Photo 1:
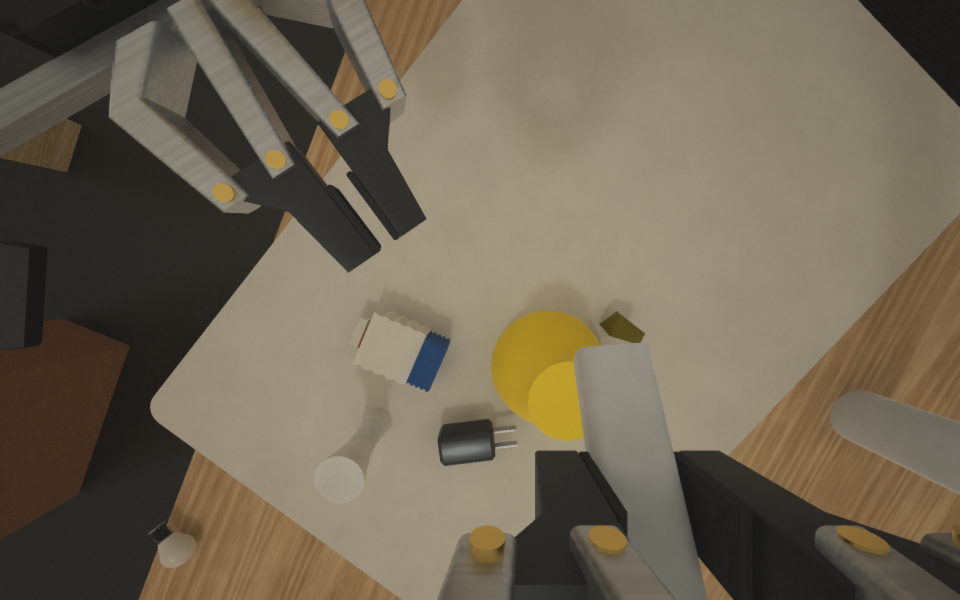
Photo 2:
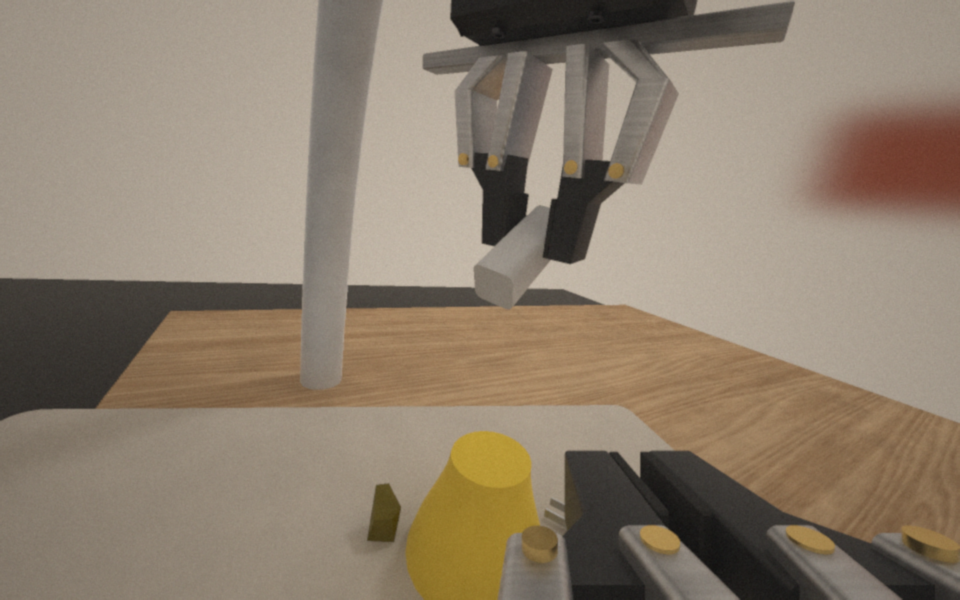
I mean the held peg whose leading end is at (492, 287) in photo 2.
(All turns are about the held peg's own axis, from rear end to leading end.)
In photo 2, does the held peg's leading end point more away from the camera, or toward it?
toward
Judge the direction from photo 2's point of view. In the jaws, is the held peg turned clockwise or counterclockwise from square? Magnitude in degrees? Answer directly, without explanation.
clockwise, 9 degrees
